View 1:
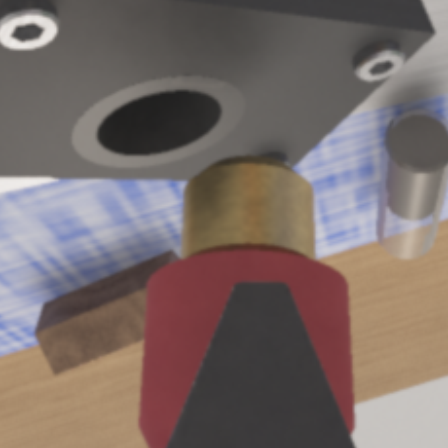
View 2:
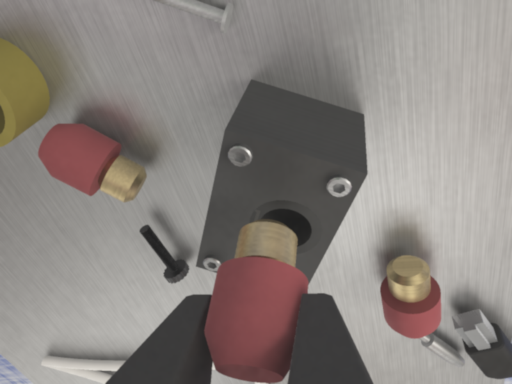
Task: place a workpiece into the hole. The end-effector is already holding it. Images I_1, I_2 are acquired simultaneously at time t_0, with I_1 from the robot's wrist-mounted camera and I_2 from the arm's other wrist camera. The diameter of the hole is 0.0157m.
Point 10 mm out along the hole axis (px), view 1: [177, 196]

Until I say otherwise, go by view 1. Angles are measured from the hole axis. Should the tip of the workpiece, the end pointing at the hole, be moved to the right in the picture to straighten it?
No

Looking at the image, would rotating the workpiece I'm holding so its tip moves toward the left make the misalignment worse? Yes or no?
No
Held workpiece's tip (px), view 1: [248, 176]
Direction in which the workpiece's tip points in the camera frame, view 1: [0.00, -0.83, 0.55]
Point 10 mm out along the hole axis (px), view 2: [280, 253]

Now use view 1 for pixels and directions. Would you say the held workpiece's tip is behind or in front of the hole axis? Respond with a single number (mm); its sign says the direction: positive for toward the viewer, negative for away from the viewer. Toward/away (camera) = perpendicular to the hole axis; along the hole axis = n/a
0.1
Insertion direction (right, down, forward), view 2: [0.19, -0.60, 0.77]
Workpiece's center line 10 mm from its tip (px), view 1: [248, 255]
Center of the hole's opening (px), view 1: [159, 124]
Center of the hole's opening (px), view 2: [285, 228]
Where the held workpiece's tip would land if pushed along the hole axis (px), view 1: [228, 105]
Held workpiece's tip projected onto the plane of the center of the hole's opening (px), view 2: [274, 206]

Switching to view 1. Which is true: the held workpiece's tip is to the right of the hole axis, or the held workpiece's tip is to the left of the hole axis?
Right

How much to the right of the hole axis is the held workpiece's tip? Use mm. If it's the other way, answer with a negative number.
8.8
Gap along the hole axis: 10.0 mm
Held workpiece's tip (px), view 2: [269, 230]
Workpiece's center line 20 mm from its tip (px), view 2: [259, 302]

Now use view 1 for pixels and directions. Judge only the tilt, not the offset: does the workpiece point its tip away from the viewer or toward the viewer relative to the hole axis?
Away

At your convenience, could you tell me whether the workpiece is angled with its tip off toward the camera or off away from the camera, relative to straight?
Away

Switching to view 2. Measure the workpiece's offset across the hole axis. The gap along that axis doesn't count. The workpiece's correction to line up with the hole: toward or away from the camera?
Away

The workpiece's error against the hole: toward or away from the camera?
Toward

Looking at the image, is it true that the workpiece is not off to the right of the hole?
Yes

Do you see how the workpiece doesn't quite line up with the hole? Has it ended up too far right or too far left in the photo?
It's ended up too far left.
